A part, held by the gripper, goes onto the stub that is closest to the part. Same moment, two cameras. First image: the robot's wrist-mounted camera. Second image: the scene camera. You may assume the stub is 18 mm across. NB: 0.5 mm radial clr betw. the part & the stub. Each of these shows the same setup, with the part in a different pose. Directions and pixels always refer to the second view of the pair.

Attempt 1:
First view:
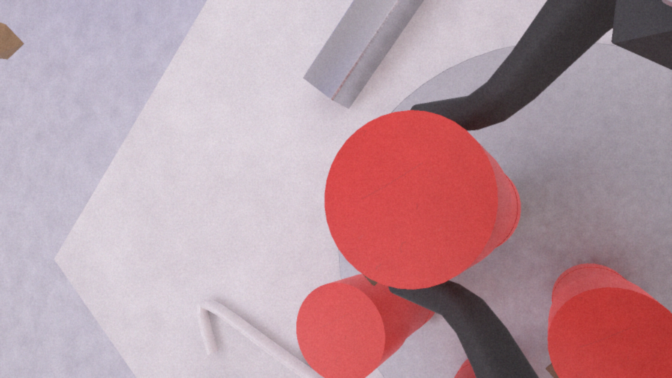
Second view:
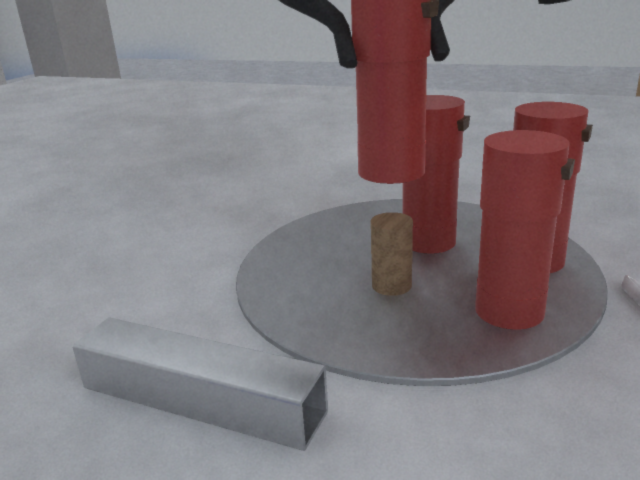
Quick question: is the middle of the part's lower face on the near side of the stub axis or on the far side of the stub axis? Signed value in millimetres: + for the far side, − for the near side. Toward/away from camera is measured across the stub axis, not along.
0.0
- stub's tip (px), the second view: (391, 220)
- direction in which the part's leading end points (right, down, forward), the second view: [0.06, 0.90, 0.43]
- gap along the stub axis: 21.8 mm

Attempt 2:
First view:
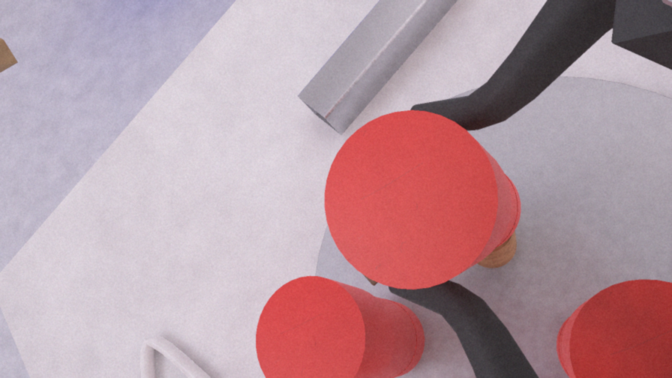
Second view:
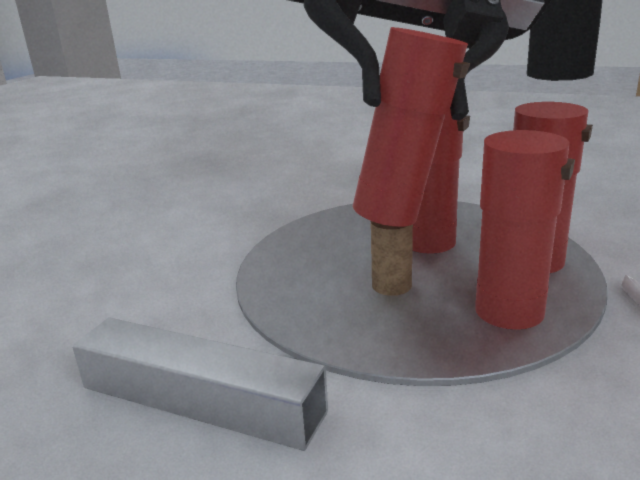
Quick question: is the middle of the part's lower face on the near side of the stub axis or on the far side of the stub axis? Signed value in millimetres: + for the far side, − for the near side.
-3.8
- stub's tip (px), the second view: (391, 220)
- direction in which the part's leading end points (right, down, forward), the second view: [-0.19, 0.89, 0.41]
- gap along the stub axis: 5.3 mm

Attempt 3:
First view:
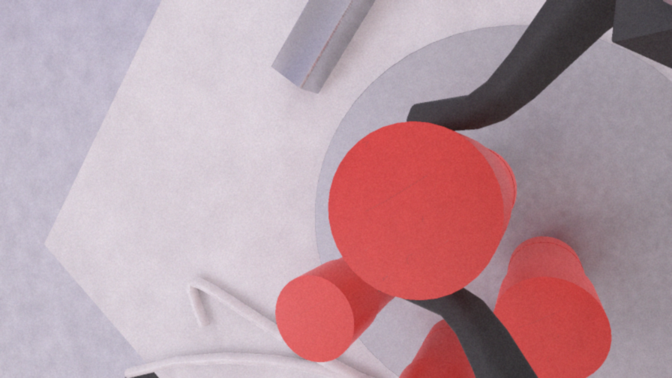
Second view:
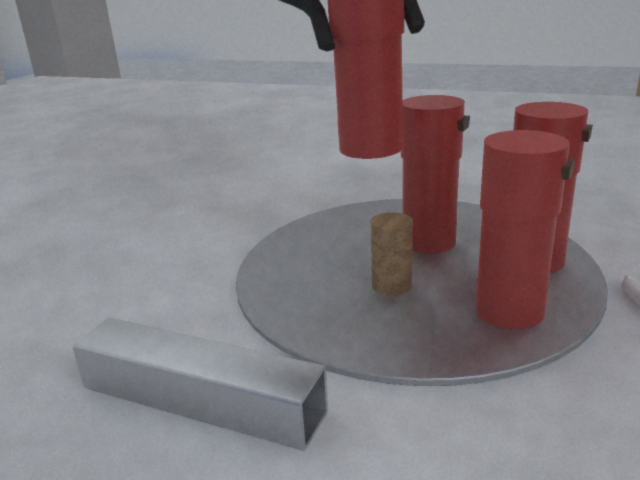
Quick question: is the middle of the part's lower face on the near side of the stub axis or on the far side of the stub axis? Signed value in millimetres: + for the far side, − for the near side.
+11.3
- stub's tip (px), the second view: (391, 220)
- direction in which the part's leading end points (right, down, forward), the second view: [0.07, 0.89, 0.44]
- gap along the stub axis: 28.6 mm

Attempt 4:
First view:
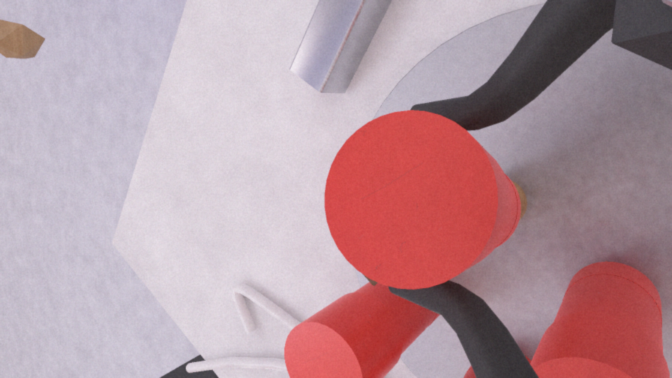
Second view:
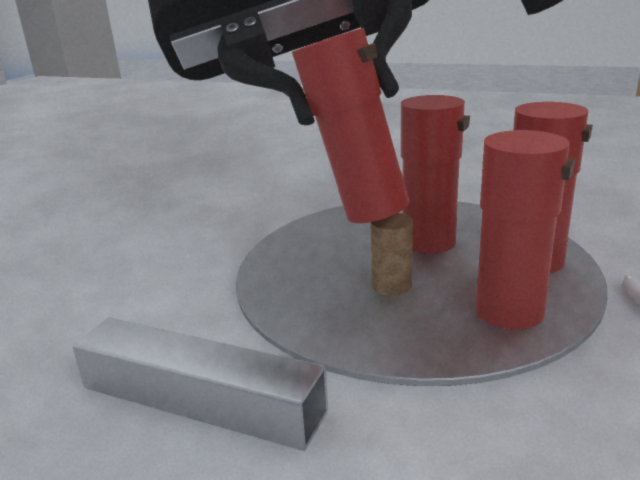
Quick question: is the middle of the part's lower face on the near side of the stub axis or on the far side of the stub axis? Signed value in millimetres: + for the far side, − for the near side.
-0.7
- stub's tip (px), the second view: (391, 220)
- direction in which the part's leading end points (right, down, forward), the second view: [0.30, 0.90, 0.32]
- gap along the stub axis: 5.3 mm

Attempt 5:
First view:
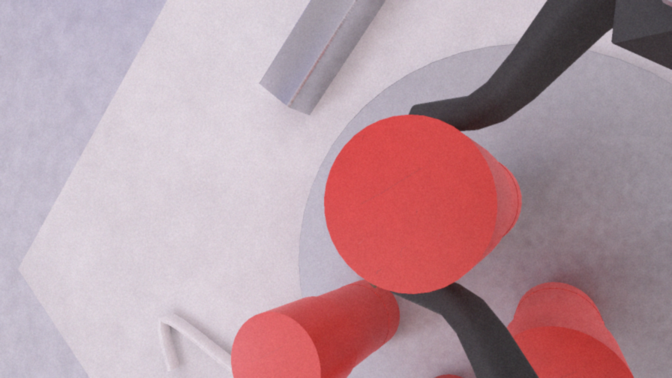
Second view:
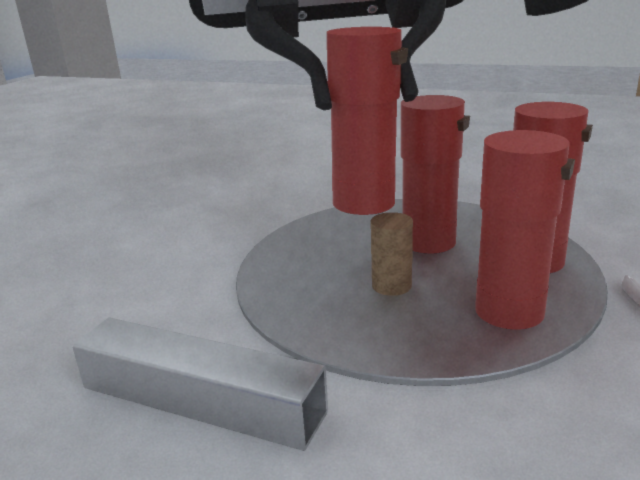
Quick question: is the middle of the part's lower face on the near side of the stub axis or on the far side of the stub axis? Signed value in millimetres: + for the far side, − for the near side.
+8.8
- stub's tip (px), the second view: (391, 220)
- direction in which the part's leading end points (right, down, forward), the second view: [0.03, 0.90, 0.43]
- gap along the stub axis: 4.8 mm

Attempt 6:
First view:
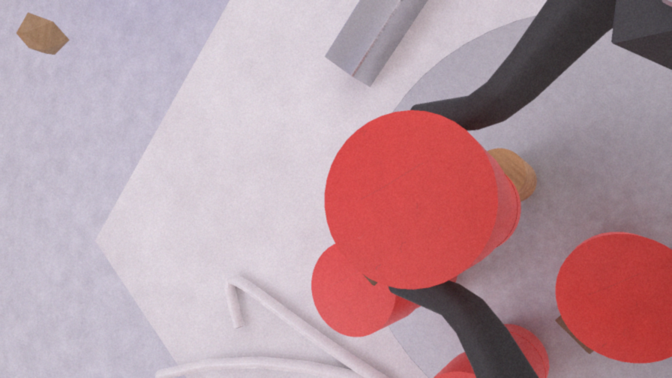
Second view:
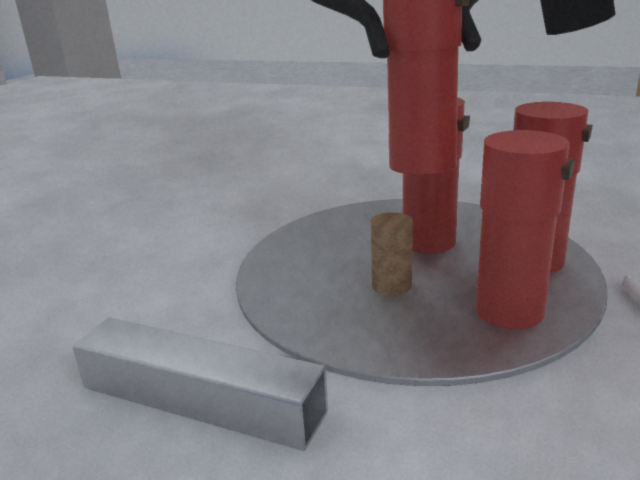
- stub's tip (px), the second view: (391, 220)
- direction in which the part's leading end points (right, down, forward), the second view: [0.07, 0.93, 0.36]
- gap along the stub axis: 23.8 mm
